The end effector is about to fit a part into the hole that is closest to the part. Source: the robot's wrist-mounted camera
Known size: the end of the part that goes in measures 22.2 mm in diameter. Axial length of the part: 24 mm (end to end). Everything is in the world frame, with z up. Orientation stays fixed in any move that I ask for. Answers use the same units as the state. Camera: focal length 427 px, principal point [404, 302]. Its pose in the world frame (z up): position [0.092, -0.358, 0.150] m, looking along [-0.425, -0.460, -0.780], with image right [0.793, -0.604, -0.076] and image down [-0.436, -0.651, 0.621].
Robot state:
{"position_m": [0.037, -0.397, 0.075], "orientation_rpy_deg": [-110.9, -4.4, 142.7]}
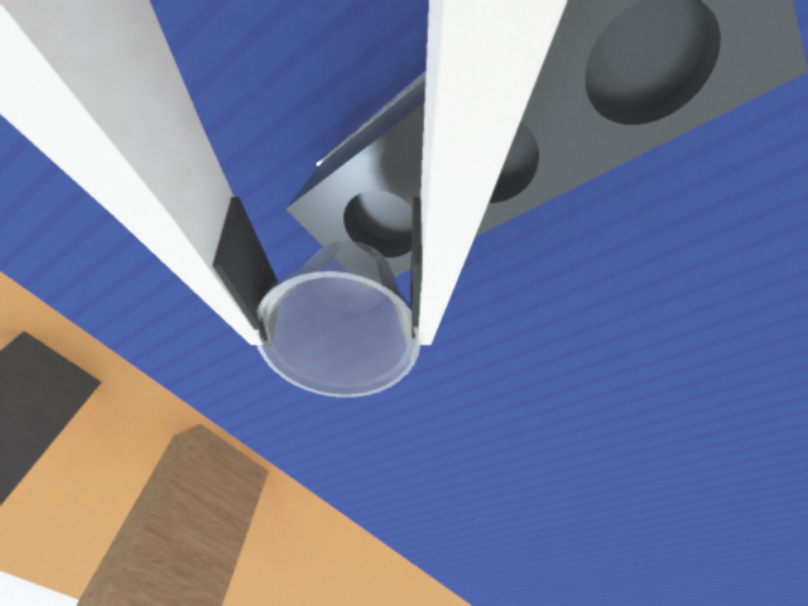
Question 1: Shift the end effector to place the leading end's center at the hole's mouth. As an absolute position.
[0.041, -0.400, 0.047]
